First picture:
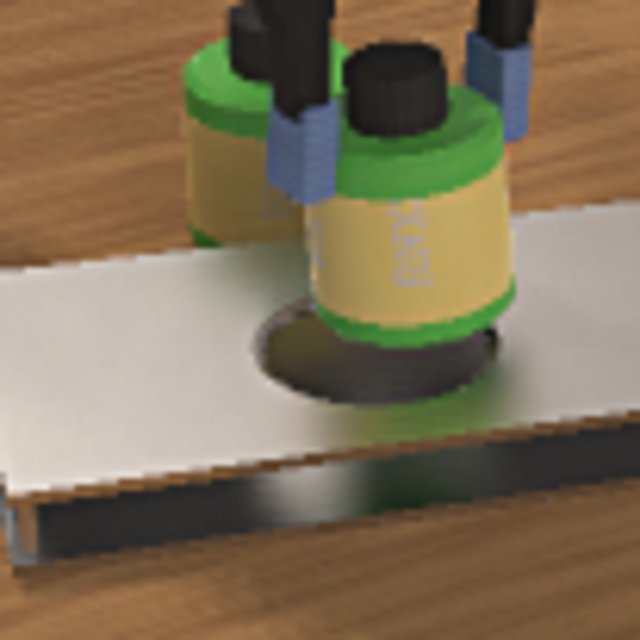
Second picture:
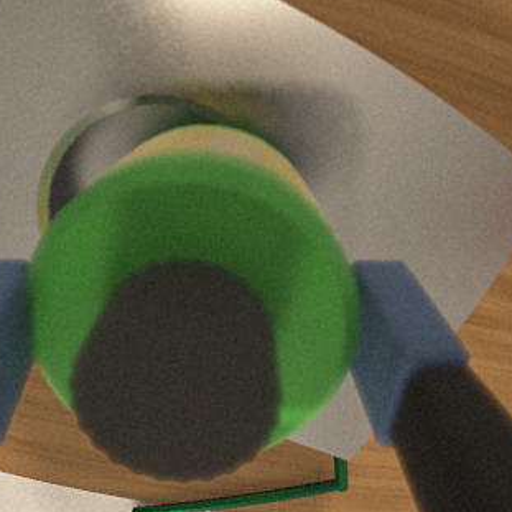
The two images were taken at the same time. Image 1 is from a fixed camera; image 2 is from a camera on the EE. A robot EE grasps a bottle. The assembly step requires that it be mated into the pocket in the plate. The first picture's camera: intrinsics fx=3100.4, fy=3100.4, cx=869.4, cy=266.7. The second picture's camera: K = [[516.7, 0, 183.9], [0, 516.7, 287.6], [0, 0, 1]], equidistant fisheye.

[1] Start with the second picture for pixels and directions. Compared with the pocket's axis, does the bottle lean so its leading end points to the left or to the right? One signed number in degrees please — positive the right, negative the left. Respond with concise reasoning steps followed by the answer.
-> Leading end at (206, 231)
50 mm back along its center line: (177, 384)
If it were straight, that would be at (201, 410)
The difference has a component of 29.1 px to the left
At about 10.15 px/mm, that's 29.1 / 10.15 = 2.9 mm
Its tail end leans asin(2.9 / 50) = 3° that way, so its leading end points to the right
Final answer: +3
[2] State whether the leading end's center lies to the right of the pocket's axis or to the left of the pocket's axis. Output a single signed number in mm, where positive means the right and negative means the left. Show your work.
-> Leading end at (206, 231), pocket at (155, 219)
Gap along the axis ≈ 5.3 mm
Pushed straight in, it lands at (207, 221)
Its miss has a component of 51.0 px to the right
Scale that way ≈ 5.14 px/mm
Offset = 51.0 / 5.14 = 9.9 mm
Final answer: +9.9
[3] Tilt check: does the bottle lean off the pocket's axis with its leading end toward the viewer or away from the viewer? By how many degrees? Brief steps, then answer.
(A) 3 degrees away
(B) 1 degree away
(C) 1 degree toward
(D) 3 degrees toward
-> Leading end at (206, 231)
50 mm back along its center line: (177, 384)
If it were straight, that would be at (201, 410)
The difference has a component of 20.8 px toward the viewer
At about 7.85 px/mm, that's 20.8 / 7.85 = 2.6 mm
Its tail end leans asin(2.6 / 50) = 3° that way, so its leading end points away from the viewer
Final answer: A
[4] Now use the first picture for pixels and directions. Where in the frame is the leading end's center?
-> (416, 304)
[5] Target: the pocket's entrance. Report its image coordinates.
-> (376, 343)
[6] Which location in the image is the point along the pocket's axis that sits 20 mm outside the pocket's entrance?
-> (375, 254)
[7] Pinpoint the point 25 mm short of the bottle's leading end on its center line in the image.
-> (405, 193)
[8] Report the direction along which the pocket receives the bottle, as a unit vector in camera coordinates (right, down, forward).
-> [-0.06, 0.88, 0.47]
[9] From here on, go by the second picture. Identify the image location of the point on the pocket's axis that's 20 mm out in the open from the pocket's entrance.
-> (143, 261)
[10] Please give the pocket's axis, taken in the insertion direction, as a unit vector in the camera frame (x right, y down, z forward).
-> [0.05, -0.45, 0.89]
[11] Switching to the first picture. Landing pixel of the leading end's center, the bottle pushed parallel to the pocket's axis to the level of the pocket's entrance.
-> (416, 327)
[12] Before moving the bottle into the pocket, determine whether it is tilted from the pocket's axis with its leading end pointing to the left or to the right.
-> right
